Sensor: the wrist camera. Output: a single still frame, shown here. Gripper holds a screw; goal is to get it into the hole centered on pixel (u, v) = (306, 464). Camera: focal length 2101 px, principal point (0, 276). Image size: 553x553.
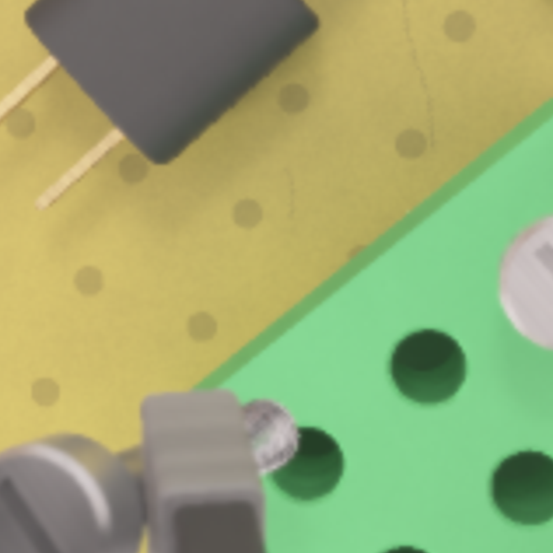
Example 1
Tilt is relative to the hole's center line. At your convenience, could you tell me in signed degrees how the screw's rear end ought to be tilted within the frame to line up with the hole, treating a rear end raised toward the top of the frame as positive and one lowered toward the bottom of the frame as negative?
+2°
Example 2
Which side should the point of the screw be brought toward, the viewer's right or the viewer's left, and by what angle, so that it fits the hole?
The viewer's left, 22°
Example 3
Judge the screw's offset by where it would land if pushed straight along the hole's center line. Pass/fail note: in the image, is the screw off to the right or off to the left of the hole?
Off to the left
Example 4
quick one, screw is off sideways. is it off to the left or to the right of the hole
to the left
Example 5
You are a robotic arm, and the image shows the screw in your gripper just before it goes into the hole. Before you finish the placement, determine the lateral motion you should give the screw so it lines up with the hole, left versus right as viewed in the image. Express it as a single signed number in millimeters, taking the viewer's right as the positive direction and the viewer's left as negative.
+3.8 mm
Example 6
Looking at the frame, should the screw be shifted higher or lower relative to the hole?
Lower
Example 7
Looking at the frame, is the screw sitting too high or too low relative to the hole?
Too high
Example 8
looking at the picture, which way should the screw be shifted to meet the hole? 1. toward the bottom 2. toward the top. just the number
1
